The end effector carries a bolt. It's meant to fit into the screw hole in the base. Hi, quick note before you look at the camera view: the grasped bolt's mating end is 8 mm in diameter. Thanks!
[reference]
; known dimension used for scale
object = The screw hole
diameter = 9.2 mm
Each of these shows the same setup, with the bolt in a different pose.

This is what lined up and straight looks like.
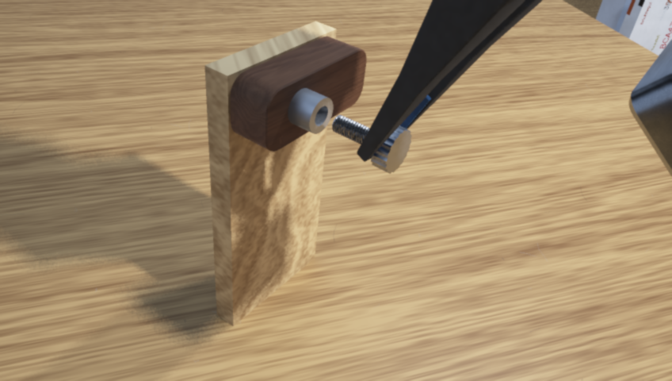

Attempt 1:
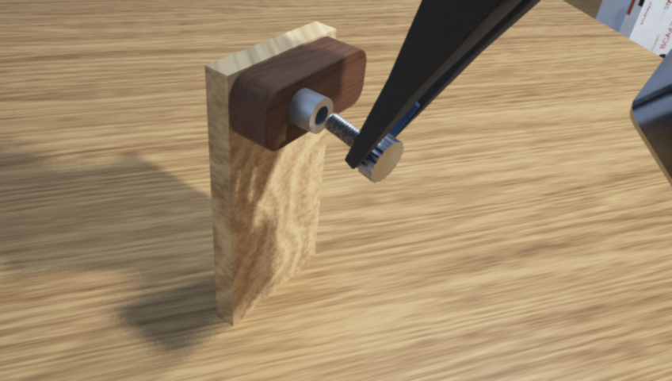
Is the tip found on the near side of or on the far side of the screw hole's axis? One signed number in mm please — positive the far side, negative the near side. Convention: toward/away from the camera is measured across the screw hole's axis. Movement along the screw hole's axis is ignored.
-10.1

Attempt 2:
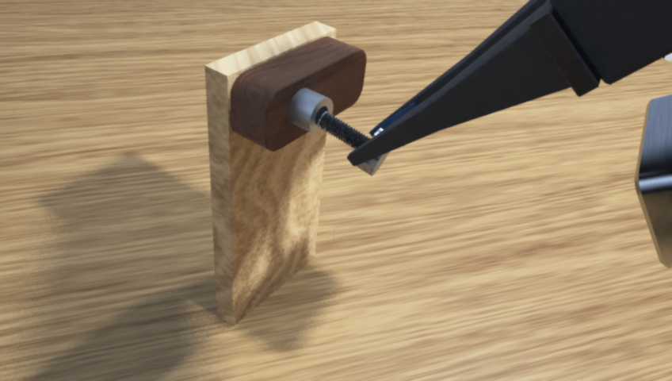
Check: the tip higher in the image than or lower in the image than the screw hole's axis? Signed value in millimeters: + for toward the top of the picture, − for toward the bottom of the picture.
-1.0
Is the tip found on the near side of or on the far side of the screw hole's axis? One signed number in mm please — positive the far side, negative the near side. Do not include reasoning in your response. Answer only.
-1.9

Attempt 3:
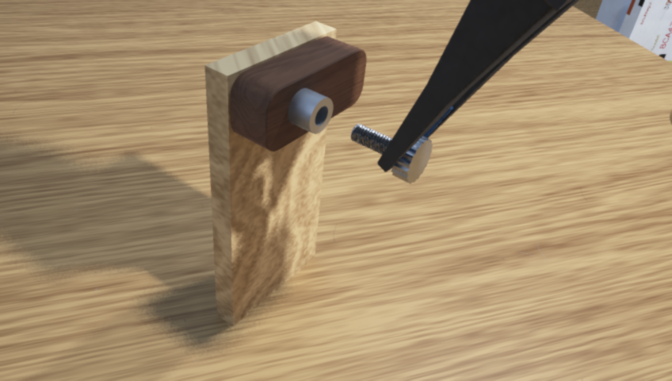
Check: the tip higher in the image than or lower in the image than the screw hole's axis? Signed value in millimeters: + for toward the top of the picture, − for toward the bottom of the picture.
-0.1
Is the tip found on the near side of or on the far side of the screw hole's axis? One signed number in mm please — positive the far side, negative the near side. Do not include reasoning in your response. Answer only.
-0.1

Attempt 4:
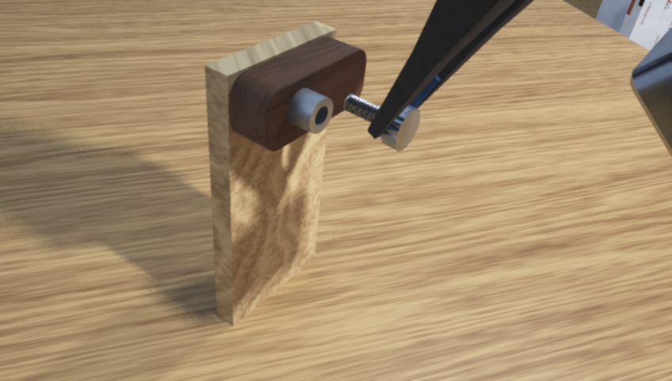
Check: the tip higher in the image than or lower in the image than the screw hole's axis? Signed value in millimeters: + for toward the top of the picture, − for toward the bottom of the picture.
10.2
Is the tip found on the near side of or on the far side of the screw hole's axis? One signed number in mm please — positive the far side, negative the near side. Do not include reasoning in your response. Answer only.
9.1

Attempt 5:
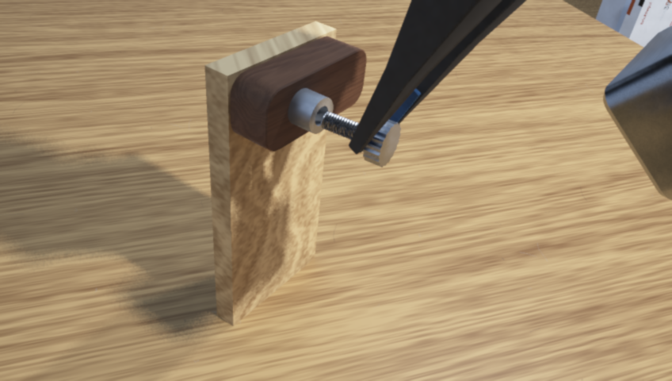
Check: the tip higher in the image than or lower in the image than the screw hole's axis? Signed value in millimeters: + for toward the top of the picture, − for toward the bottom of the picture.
-0.8
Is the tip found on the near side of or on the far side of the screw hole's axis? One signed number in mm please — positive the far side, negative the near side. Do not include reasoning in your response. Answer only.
-1.2

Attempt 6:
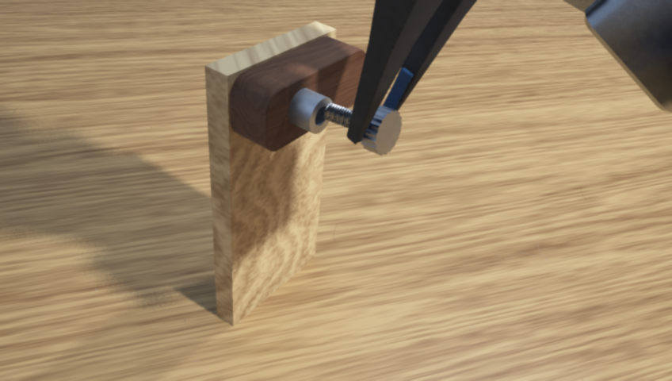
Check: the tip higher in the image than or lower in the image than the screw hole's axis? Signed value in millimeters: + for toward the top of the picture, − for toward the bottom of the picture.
3.1
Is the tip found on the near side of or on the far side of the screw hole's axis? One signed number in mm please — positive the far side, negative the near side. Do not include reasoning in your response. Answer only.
2.1

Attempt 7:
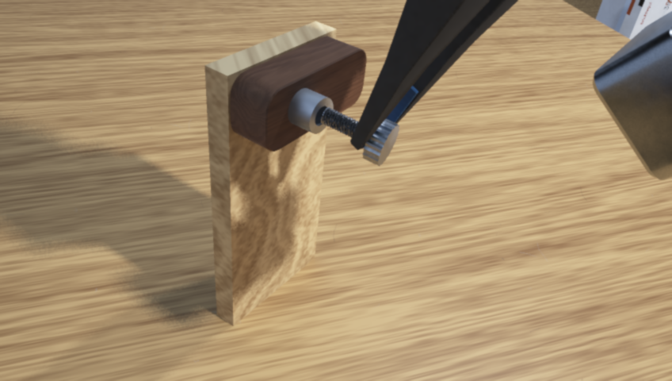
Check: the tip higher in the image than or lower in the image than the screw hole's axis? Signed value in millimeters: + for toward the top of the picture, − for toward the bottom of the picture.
1.0
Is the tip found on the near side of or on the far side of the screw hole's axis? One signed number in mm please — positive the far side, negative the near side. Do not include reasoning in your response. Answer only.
1.0
